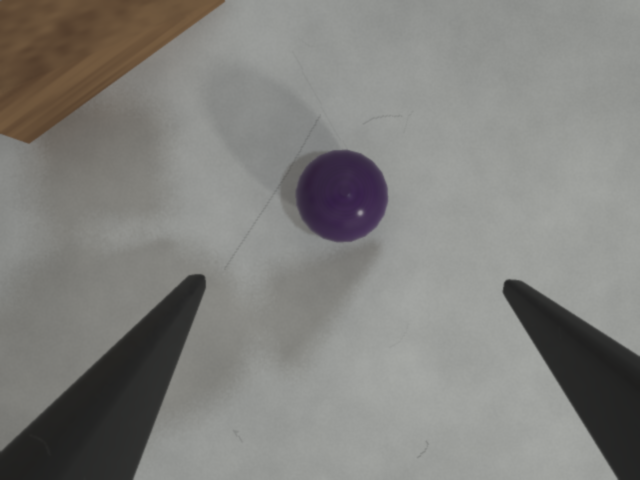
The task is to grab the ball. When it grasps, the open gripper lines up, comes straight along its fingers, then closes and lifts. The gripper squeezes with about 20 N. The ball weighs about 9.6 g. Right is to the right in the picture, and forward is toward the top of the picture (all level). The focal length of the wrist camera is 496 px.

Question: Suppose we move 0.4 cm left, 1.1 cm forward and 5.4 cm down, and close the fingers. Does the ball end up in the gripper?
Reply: No

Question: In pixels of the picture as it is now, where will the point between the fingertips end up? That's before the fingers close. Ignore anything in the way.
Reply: (330, 240)

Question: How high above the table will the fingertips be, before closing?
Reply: 1.5 cm

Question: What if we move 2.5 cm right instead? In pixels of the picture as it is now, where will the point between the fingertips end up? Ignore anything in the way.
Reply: (462, 284)

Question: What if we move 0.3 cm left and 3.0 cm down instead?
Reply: (336, 276)

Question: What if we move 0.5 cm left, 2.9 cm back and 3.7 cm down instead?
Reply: (329, 369)
